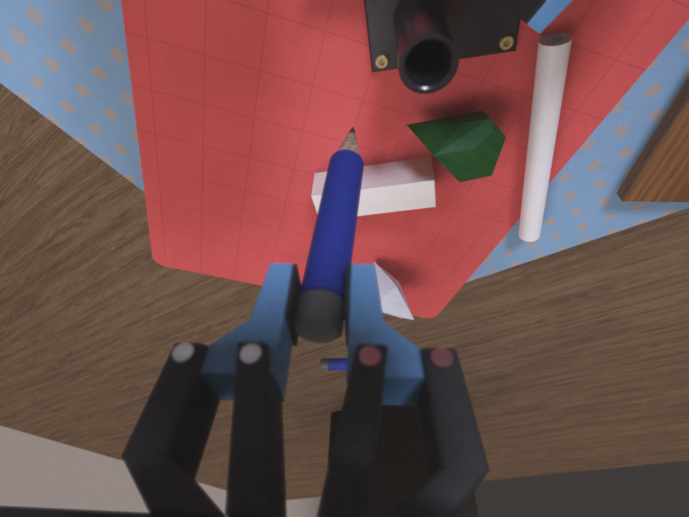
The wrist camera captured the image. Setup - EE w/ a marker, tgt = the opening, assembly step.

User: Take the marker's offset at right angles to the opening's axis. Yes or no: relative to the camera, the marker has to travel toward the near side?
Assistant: Yes
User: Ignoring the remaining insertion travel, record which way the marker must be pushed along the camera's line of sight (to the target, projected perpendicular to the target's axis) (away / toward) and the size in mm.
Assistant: Toward, 19.4 mm
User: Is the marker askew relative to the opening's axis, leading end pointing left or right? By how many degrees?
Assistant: 3.8° right
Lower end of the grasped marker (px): [352, 128]
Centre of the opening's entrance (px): [428, 65]
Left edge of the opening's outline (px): [405, 68]
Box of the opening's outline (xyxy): [405, 41, 451, 87]
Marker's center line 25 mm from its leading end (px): [346, 164]
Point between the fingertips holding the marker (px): [324, 281]
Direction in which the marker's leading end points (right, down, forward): [0.11, -0.74, 0.66]
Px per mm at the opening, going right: 2.7
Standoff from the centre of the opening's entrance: 0.0061 m
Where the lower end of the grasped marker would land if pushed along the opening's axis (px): [353, 120]
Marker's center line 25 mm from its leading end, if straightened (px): [350, 164]
